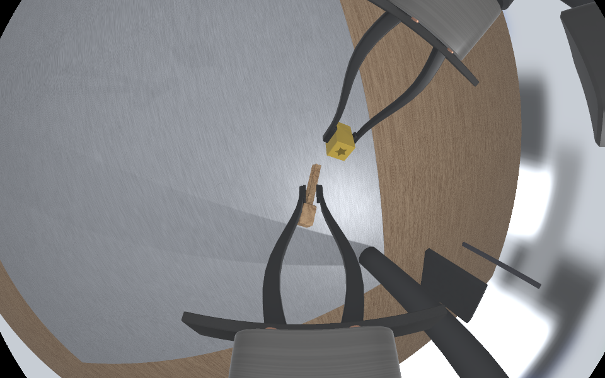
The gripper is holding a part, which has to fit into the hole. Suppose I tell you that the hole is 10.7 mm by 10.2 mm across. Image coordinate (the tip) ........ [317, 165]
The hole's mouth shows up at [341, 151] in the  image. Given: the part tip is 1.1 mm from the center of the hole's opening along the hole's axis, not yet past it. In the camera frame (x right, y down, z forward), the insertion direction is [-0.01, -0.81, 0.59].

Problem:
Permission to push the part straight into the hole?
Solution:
Not yet. Tilt the part's tail end 14.2 degrees to the right and 9.6 degrees toward the viewer, pivoting on its tip. Shift the part 22.4 mm to the right and 13.3 mm toward the viewer. Then guide it straight in.

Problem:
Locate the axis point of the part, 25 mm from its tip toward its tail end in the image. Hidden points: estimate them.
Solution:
[311, 189]

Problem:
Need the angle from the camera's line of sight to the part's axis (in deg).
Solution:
60.4

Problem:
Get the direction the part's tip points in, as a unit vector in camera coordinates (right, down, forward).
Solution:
[0.21, -0.89, 0.40]

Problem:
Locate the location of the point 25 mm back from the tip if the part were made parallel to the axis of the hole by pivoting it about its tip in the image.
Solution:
[318, 187]

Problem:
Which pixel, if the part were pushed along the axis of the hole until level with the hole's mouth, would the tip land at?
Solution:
[317, 164]
